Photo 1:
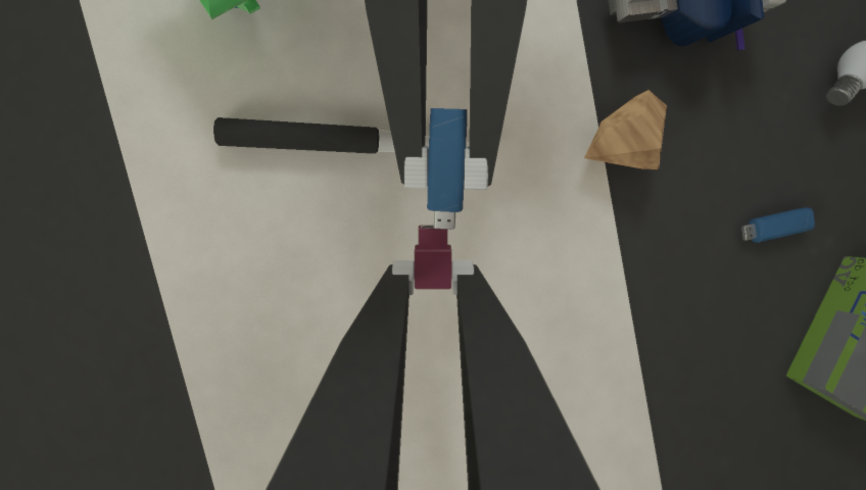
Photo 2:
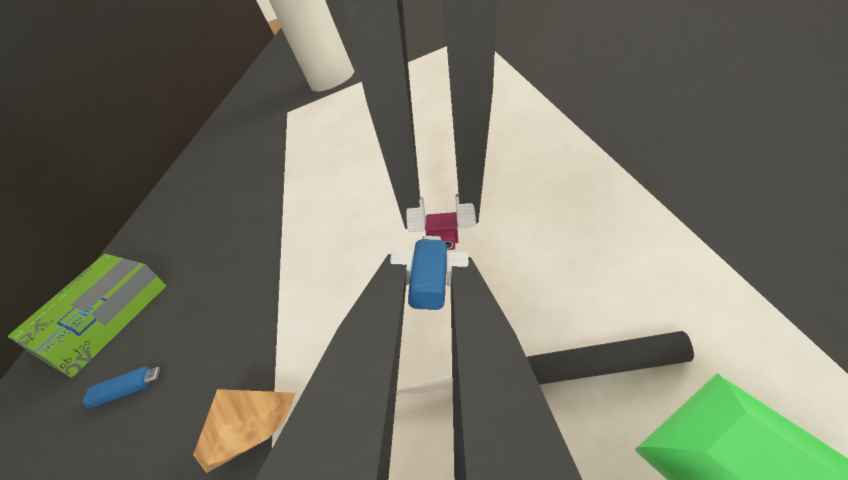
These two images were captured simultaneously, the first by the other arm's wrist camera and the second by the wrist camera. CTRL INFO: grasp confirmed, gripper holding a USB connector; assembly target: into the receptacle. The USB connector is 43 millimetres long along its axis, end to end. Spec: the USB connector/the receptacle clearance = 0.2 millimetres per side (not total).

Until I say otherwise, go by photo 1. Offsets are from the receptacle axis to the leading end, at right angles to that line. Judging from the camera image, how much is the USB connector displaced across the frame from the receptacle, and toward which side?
4.2 mm toward the right
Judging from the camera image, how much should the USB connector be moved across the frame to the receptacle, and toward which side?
4.2 mm toward the left
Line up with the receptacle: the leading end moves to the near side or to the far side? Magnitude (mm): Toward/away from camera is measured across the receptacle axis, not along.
Far side, 3.9 mm
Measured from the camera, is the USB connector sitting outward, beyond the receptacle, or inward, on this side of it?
Inward
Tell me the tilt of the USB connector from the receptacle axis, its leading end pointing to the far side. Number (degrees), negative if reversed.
-2
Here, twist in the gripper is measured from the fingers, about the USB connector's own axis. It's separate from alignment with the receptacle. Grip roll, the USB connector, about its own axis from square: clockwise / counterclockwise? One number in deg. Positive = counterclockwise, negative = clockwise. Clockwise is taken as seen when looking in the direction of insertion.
0
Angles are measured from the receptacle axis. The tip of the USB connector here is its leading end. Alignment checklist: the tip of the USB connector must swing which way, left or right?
right
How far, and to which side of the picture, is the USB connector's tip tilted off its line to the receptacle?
2° to the left
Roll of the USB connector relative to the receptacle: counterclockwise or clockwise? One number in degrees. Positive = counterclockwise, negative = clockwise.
-7
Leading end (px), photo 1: (444, 228)
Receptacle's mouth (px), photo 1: (433, 226)
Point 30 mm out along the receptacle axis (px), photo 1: (433, 146)
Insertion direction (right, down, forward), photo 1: [0.00, 0.96, 0.28]
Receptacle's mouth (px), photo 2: (442, 245)
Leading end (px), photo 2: (431, 238)
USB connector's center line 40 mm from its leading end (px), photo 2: (426, 295)
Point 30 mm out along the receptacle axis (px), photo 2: (442, 284)
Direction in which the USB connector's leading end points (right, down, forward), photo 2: [0.06, -0.51, 0.86]
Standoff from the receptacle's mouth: 0.3 mm
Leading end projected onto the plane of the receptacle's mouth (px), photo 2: (431, 238)
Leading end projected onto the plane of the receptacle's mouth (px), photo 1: (444, 229)
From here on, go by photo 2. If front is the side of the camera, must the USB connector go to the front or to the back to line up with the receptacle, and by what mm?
To the back, 3.5 mm.
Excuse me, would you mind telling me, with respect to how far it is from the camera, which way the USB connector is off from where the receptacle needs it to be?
Too near the camera
